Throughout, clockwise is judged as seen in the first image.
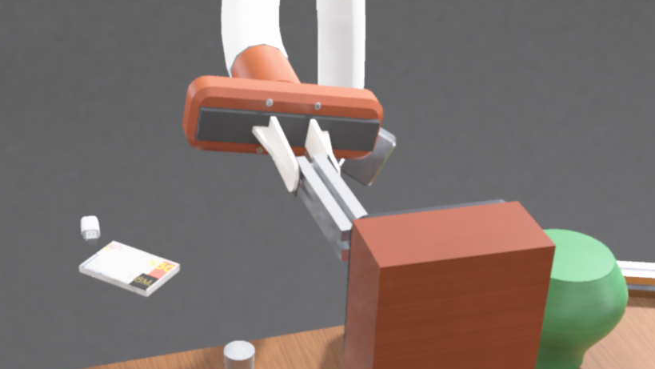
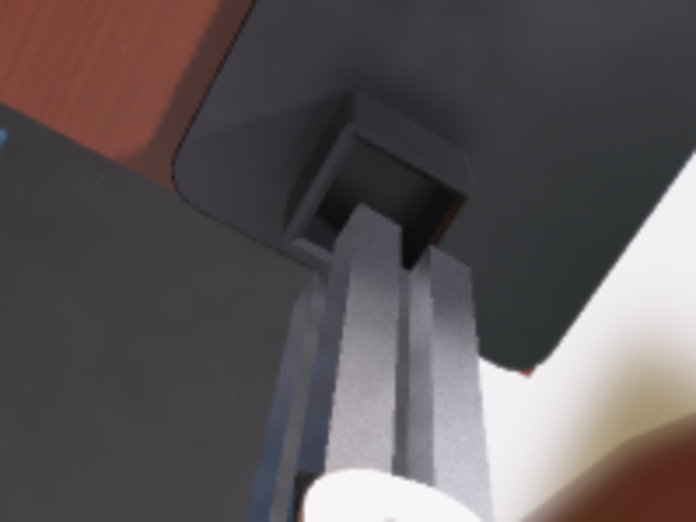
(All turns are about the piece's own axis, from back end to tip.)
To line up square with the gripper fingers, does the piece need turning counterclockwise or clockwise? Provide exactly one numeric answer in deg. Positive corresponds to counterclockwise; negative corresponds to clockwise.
-11
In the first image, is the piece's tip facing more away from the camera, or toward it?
toward
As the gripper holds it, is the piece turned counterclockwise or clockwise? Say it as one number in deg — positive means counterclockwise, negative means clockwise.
11
